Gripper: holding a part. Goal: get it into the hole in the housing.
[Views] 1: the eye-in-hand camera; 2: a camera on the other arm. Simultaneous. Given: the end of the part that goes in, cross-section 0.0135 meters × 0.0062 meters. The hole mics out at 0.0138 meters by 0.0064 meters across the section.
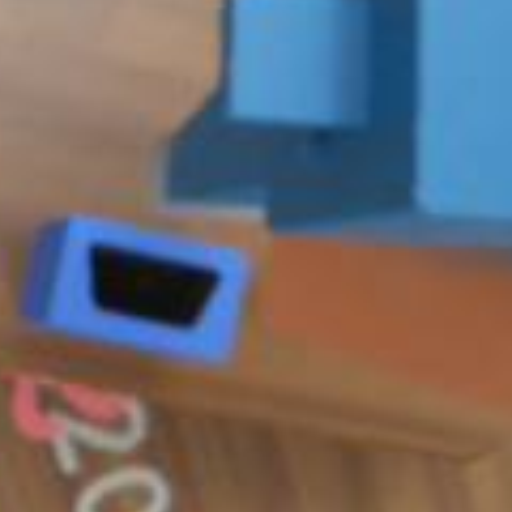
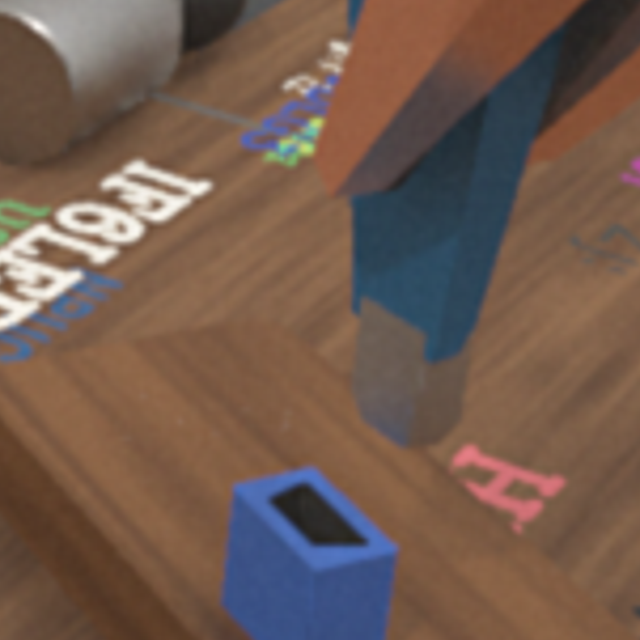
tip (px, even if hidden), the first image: (197, 184)
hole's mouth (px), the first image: (150, 288)
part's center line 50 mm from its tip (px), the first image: (445, 120)
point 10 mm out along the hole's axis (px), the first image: (180, 287)
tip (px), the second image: (396, 428)
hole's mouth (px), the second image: (314, 517)
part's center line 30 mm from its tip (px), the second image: (430, 180)
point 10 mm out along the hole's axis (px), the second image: (323, 439)
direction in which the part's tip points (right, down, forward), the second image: [-0.05, 0.88, 0.48]
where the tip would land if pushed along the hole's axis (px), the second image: (386, 500)
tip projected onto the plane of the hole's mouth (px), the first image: (169, 191)

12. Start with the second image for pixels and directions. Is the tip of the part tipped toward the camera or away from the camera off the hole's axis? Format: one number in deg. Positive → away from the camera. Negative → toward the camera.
0

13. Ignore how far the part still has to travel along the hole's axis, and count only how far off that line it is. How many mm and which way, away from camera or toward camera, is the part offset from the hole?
5.6 mm away from the camera.

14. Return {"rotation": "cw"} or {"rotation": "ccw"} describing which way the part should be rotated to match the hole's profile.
{"rotation": "cw"}

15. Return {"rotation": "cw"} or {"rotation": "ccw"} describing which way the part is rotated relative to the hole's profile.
{"rotation": "ccw"}

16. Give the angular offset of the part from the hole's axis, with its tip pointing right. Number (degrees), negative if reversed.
0

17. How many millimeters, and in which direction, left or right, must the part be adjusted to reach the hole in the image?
7.5 mm, left

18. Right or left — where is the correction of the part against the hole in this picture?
Left
